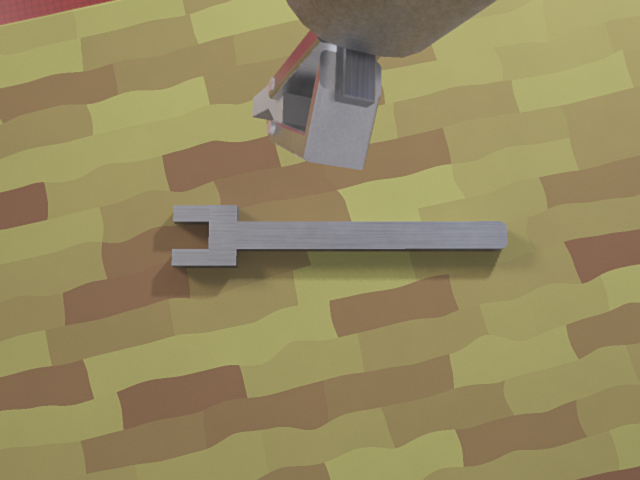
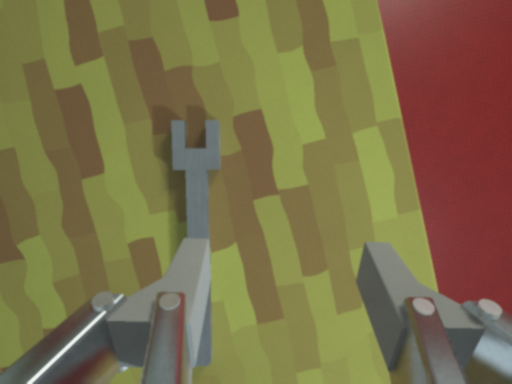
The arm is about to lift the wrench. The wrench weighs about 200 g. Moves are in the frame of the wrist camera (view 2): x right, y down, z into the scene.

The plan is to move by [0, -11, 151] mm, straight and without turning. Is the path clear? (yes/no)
no

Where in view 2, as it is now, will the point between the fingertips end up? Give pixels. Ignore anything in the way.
[267, 205]
